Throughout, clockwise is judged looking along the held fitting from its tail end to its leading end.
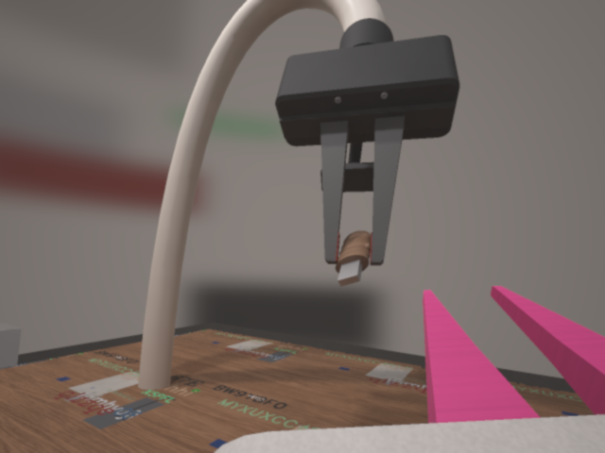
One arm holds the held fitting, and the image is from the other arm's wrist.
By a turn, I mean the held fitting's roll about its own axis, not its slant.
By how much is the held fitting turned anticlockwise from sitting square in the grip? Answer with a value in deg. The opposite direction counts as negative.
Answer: -19.9
